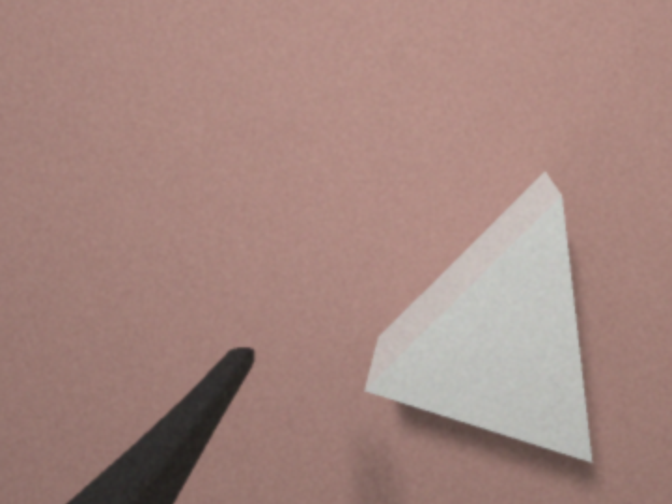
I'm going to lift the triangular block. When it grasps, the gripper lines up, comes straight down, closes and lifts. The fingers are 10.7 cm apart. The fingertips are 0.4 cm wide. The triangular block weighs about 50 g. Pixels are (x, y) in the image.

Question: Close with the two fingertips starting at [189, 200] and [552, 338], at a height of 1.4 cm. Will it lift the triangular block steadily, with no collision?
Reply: No.
